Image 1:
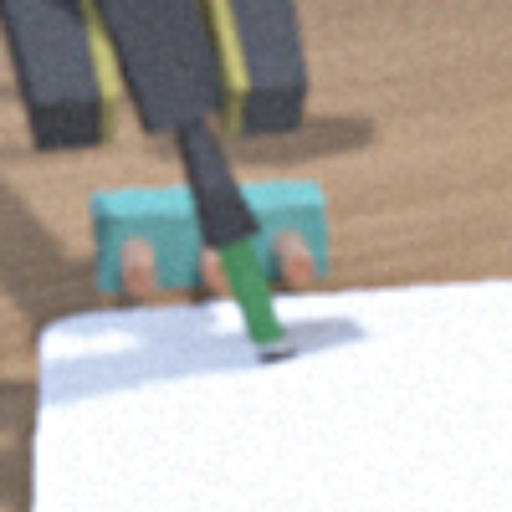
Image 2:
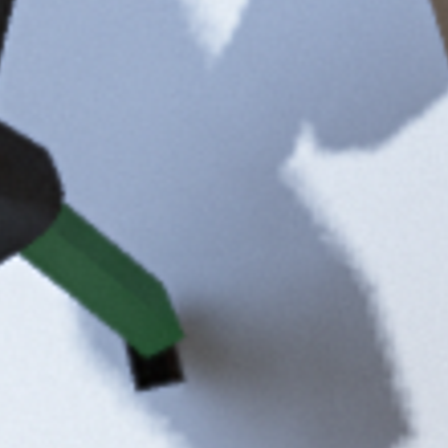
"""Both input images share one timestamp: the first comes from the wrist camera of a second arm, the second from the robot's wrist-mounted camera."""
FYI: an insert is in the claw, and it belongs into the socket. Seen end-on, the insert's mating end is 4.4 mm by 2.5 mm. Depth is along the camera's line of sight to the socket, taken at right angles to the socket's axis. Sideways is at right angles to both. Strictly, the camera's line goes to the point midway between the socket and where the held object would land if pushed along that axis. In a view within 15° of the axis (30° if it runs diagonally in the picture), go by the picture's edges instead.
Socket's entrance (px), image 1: (277, 357)
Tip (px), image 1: (271, 339)
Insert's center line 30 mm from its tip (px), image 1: (179, 98)
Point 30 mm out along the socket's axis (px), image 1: (263, 103)
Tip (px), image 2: (157, 325)
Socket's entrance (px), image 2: (151, 351)
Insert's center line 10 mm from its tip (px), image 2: (48, 236)
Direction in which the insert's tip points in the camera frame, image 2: [0.69, 0.43, 0.59]
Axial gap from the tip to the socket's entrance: 1.7 mm
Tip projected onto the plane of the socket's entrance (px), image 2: (174, 331)
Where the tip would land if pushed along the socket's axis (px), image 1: (271, 353)

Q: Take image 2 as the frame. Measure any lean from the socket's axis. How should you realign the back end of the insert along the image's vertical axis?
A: Tilt it down

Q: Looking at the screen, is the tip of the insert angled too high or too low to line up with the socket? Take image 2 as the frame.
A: Too low

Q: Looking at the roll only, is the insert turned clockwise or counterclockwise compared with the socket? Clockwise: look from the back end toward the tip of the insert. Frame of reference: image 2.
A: Counterclockwise

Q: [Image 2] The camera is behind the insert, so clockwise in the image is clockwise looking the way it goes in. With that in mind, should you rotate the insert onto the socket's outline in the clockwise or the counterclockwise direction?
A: Rotate it in the clockwise direction.

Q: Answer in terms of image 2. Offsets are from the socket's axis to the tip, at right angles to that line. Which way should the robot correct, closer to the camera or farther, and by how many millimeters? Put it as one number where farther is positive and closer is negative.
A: +0.9 mm

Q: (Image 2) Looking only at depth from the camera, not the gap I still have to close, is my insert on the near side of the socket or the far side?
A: It's on the near side.

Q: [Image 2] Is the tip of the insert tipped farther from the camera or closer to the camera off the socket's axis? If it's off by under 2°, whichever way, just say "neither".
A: Closer
